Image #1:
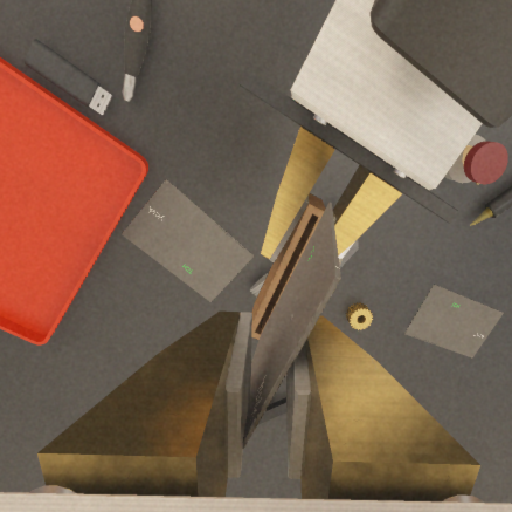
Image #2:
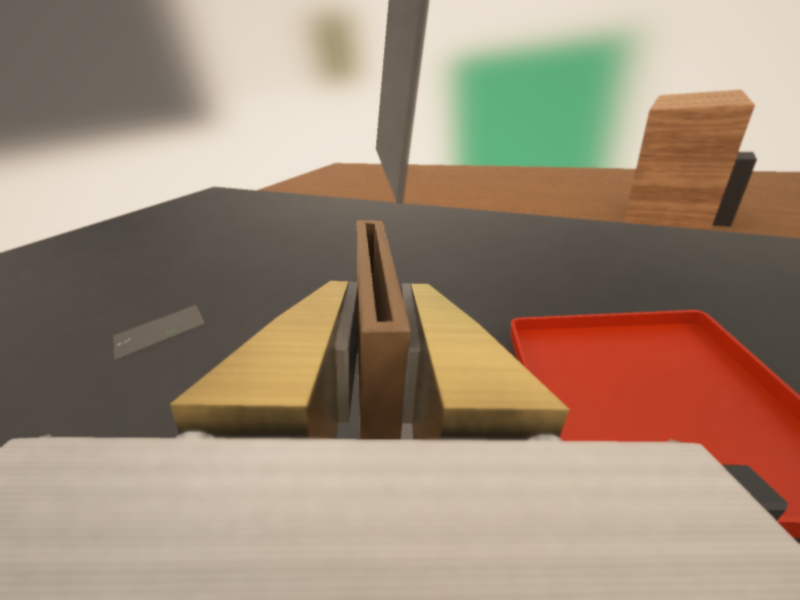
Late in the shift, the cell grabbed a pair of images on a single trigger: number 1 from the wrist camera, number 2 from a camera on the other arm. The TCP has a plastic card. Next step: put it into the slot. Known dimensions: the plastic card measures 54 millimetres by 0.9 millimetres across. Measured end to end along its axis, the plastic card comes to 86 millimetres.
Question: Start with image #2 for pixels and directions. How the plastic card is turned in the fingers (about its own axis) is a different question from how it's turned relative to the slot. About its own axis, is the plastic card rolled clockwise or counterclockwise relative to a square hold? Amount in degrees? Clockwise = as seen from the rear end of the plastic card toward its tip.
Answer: clockwise, 23°

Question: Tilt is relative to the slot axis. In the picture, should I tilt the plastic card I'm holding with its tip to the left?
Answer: No

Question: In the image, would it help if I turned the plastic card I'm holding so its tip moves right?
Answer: Yes

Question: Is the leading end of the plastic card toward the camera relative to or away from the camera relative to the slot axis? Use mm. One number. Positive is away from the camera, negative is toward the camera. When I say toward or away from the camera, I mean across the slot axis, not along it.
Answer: -10

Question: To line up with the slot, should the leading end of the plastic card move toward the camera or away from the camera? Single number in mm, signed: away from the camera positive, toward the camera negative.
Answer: +10

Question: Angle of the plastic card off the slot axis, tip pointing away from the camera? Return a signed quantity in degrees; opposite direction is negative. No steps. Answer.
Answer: -1
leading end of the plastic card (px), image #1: [293, 273]
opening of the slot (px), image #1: [284, 278]
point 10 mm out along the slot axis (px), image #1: [284, 286]
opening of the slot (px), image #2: [375, 258]
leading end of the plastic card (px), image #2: [384, 167]
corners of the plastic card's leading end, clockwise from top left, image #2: [375, 150], [379, 150], [401, 201], [394, 200]
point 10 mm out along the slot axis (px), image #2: [376, 216]
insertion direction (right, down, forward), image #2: [-0.06, 0.87, 0.48]
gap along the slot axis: 22 mm
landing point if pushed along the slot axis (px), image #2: [380, 275]
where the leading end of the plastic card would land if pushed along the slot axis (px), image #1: [294, 256]
